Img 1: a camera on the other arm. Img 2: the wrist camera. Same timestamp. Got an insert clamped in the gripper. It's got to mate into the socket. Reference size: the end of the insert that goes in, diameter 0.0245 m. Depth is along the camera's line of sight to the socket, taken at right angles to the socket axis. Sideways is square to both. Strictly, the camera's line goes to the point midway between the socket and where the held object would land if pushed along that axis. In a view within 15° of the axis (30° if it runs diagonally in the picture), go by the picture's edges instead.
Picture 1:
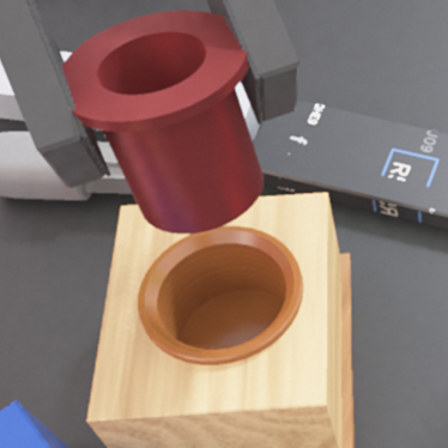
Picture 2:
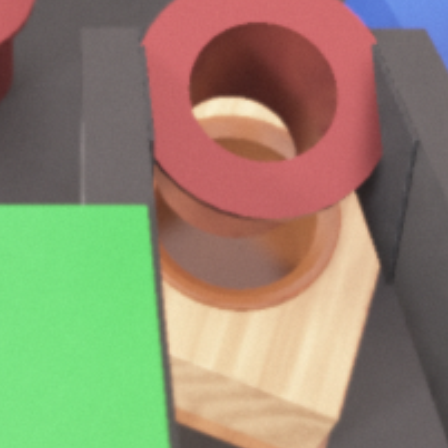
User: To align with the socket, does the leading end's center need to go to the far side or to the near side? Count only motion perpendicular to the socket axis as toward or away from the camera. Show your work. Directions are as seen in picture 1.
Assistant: Picture 1: leading end at (201, 190), socket at (219, 289)
Picture 2: leading end at (232, 157), socket at (235, 205)
Let g be the gap along the axis, d the offset away from picture 1's camera, and s the offset to the right in picture 1
s ≈ 3.8 mm
In picture 1 it looks 18.9 mm out along the axis: 0.61 g + 0.79 d - 0.01 s = 18.9
In picture 2 it looks 6.7 mm out along the axis: 0.43 g - 0.86 d - 0.27 s = 6.7
Solving: g = 25.9 mm, d = 4.0 mm
Final answer: Near side
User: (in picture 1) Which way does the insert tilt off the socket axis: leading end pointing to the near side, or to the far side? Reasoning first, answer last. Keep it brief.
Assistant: Leading end at (201, 190)
20 mm back along its center line: (168, 104)
If it were straight, that would be at (173, 114)
The difference has a component of 13.0 px to the far side
At about 3.95 px/mm, that's 13.0 / 3.95 = 3.3 mm
Its tail end leans asin(3.3 / 20) = 9° that way, so its leading end points to the near side
Final answer: Near side
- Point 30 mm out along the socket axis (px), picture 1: (182, 197)
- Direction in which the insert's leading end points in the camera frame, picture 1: [0.10, 0.64, 0.76]
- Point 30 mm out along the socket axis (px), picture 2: (260, 121)
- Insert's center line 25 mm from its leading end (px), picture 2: (258, 99)
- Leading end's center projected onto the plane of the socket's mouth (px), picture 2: (214, 226)
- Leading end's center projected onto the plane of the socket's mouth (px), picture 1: (231, 269)
